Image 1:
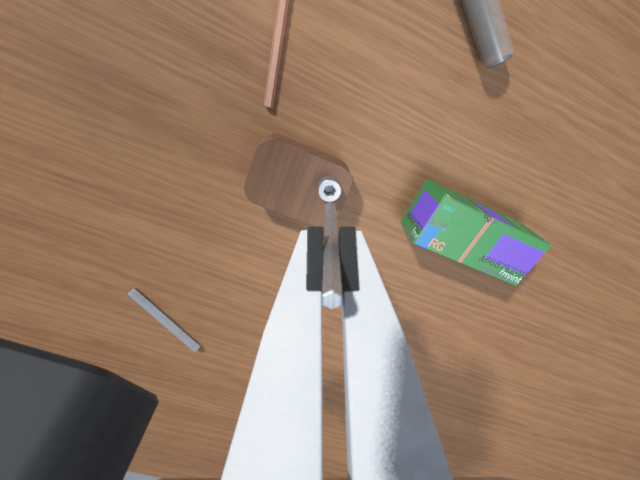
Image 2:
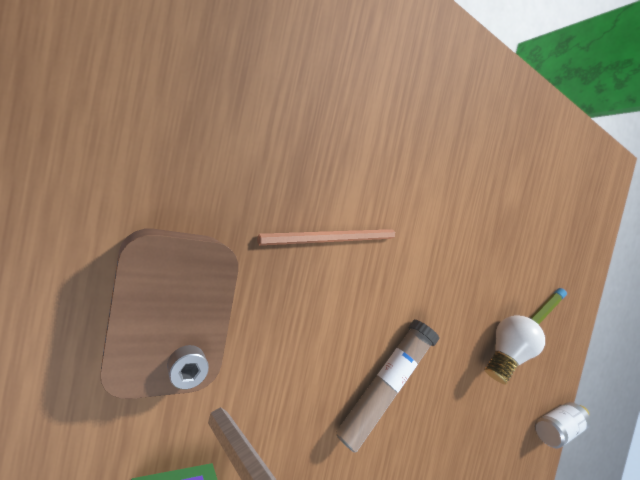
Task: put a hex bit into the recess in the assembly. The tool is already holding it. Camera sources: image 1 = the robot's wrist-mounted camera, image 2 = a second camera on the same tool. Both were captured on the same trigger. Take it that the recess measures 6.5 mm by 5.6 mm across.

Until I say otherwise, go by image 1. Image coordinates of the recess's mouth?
(329, 191)
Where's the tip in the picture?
(330, 207)
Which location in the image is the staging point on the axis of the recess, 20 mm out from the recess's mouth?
(331, 204)
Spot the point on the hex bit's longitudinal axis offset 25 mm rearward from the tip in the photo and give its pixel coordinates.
(330, 223)
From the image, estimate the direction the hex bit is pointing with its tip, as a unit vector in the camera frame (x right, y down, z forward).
[0.02, -0.37, 0.93]
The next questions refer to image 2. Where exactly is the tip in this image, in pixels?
(217, 416)
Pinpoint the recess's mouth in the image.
(189, 372)
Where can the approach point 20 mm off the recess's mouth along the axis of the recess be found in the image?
(200, 404)
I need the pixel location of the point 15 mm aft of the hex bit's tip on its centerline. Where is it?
(237, 447)
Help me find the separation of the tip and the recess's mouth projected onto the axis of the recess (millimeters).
31 mm
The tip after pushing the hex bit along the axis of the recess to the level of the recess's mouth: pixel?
(196, 365)
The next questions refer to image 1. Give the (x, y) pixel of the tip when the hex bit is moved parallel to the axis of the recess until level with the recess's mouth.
(327, 186)
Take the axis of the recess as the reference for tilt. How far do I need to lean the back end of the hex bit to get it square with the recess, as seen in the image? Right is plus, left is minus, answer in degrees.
2°
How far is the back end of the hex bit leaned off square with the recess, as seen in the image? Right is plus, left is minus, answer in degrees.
-2°
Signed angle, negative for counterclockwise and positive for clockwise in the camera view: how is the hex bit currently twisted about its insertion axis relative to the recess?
-22°
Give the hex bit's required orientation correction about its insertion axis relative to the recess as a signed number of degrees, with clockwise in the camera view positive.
22°
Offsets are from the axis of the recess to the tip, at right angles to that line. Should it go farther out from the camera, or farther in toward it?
Farther out from the camera, 3 mm.
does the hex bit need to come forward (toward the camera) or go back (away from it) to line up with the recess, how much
back, 3 mm
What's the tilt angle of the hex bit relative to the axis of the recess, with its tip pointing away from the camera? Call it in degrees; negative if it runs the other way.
6
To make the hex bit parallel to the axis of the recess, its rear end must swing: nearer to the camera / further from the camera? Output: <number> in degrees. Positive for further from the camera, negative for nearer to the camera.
6
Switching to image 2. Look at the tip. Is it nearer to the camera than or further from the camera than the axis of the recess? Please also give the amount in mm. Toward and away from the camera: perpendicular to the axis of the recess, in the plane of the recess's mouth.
nearer, 1 mm
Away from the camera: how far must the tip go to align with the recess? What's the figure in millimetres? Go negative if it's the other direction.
1
